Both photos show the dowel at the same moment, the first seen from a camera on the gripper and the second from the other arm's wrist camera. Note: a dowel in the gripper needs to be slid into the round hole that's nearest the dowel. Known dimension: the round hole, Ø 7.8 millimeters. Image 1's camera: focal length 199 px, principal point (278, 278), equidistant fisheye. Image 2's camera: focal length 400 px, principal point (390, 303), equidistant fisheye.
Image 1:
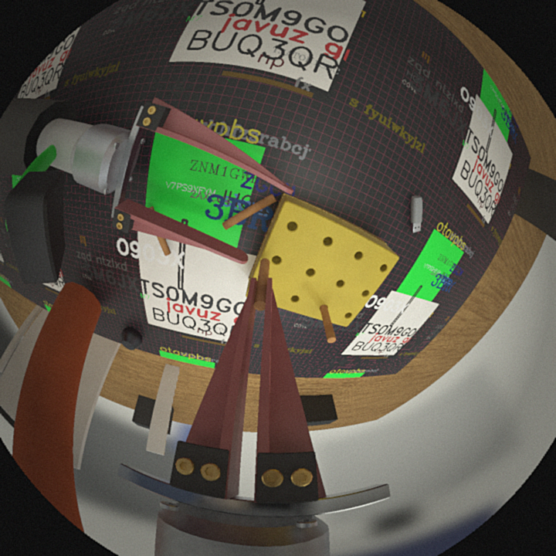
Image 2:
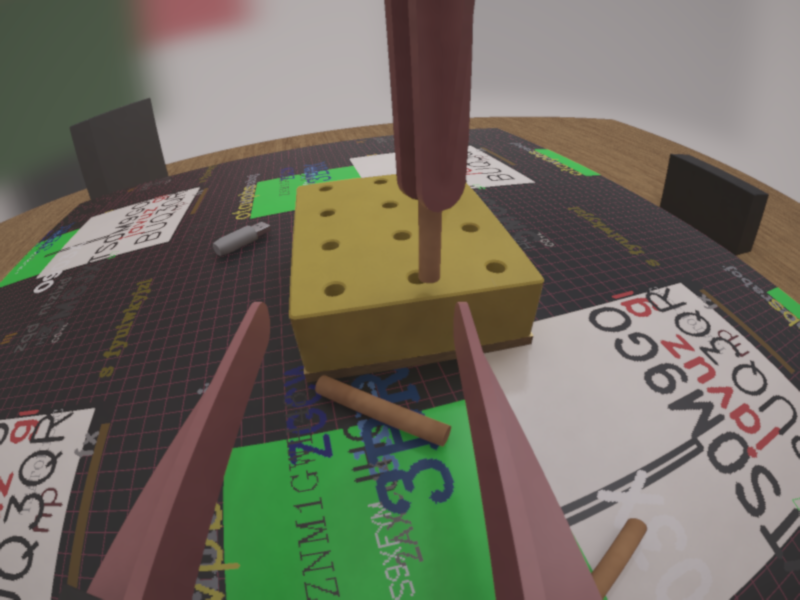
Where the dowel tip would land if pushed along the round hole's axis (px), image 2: (429, 290)
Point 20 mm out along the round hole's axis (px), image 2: (417, 230)
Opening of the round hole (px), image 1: (276, 260)
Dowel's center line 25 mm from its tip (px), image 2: (430, 213)
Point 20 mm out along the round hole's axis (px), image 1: (276, 273)
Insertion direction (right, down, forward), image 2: [0.05, 0.76, 0.65]
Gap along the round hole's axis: 6.0 mm
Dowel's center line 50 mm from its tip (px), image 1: (260, 303)
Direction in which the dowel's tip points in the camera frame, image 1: [0.00, -0.55, 0.84]
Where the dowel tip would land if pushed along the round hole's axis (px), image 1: (265, 258)
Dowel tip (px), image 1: (265, 262)
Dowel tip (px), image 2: (429, 277)
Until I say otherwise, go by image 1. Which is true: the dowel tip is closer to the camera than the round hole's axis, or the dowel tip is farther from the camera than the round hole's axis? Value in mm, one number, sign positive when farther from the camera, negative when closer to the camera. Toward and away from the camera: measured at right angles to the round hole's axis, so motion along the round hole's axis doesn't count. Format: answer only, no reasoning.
-0.7
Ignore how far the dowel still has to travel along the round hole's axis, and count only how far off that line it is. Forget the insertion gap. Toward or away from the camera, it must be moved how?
Away from the camera
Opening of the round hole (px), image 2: (417, 276)
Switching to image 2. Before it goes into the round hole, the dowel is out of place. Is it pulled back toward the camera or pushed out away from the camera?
Pulled back
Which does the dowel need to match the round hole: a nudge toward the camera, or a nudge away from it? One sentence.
It needs a nudge away from the camera.
